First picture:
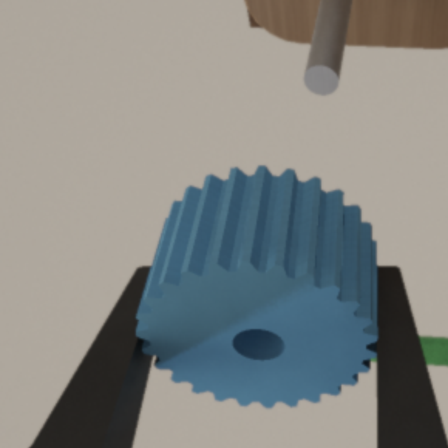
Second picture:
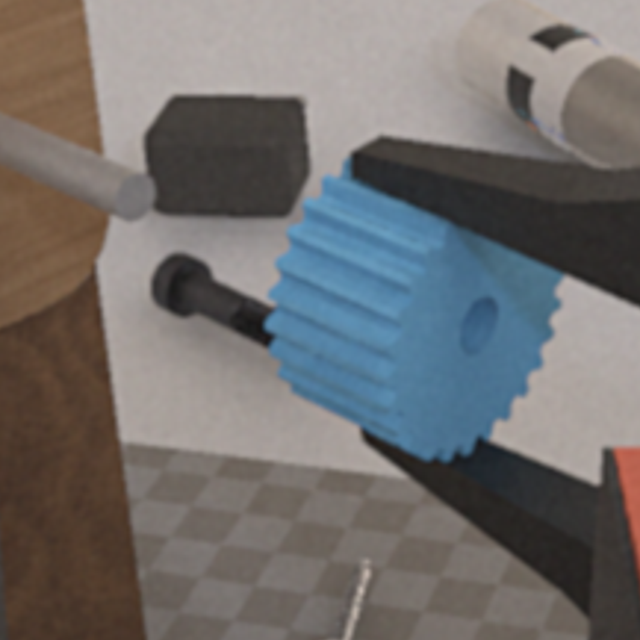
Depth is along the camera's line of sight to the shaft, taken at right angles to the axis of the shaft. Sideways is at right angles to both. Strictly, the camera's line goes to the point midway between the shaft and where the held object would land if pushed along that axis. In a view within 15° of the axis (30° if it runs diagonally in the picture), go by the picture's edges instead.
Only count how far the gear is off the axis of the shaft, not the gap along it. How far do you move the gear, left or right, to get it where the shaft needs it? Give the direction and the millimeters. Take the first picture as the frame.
2.2 mm right
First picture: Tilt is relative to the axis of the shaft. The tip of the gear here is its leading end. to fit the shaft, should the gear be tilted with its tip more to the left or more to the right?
right
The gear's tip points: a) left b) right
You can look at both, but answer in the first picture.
a
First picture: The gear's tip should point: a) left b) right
b
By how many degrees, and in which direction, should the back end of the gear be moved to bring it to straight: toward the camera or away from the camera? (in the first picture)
6°, away from the camera
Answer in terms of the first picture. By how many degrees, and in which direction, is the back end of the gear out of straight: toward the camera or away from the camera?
6°, toward the camera
